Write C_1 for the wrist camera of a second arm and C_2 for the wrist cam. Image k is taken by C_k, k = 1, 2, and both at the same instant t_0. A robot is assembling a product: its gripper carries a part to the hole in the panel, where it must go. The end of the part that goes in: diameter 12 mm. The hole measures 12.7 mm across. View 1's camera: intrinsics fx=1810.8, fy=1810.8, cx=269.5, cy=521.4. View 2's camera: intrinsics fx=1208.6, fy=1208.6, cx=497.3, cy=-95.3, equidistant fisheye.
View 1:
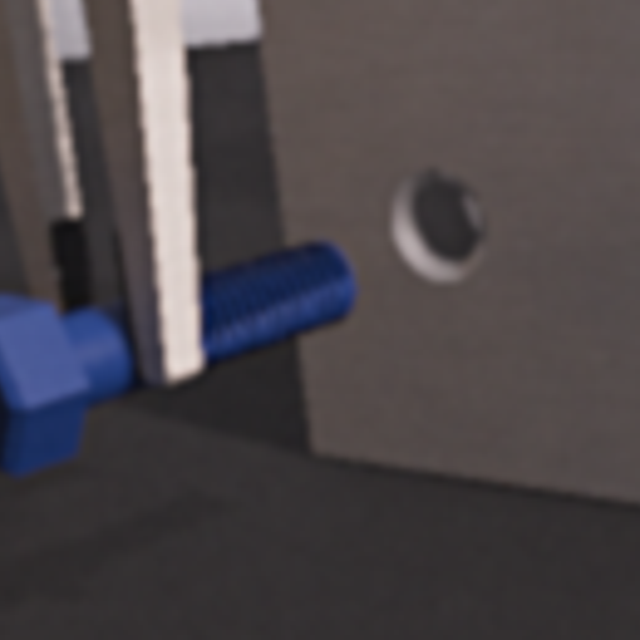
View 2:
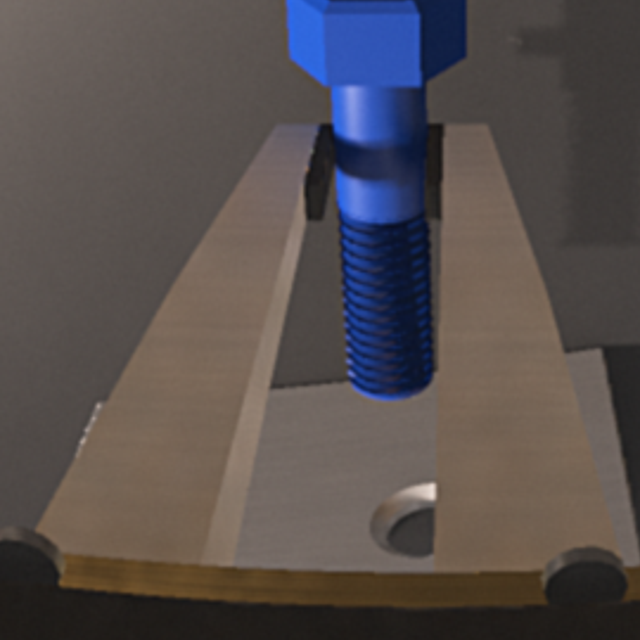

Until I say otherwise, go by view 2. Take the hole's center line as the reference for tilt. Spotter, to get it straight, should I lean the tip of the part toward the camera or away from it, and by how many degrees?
Toward the camera, 2°

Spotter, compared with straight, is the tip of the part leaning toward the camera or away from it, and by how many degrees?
Away from the camera, 2°

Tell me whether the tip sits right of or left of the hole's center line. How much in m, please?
Right, 0.0003 m

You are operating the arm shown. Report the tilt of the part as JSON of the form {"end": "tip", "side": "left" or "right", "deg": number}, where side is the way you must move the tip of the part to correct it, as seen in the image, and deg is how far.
{"end": "tip", "side": "right", "deg": 8}

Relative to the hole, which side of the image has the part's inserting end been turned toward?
Left

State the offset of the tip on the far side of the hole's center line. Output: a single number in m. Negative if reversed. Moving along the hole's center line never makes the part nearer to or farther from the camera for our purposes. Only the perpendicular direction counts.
0.0014

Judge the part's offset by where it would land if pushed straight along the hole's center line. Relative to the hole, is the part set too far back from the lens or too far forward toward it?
Too far back from the lens, 1.4 mm.
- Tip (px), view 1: (328, 280)
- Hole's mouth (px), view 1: (438, 225)
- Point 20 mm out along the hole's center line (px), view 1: (354, 259)
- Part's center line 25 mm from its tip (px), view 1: (184, 327)
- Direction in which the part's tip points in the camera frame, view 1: [0.75, -0.31, 0.58]
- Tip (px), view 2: (391, 377)
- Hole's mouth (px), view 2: (425, 519)
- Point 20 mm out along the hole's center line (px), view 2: (399, 416)
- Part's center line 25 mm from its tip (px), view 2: (384, 220)
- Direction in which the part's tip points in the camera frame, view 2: [0.00, 0.97, 0.24]
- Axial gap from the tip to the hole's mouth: 0.0259 m
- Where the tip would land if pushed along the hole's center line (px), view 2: (425, 513)
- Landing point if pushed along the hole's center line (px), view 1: (439, 234)
